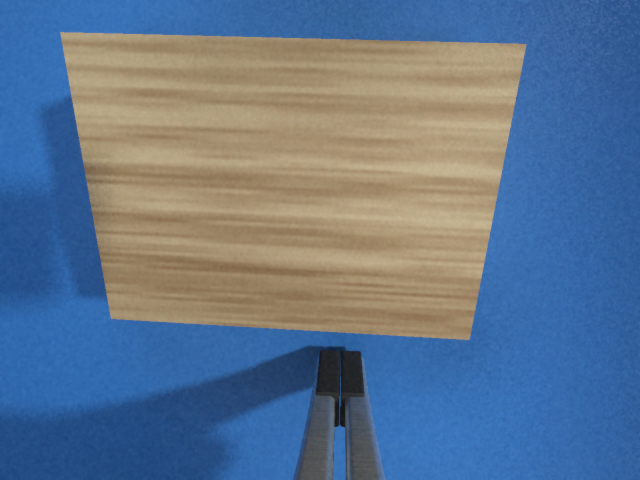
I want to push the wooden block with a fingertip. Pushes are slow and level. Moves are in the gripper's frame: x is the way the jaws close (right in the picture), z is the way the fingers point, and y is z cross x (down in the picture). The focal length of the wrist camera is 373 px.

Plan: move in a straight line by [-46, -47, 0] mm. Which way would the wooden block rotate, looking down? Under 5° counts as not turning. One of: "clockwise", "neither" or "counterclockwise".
clockwise
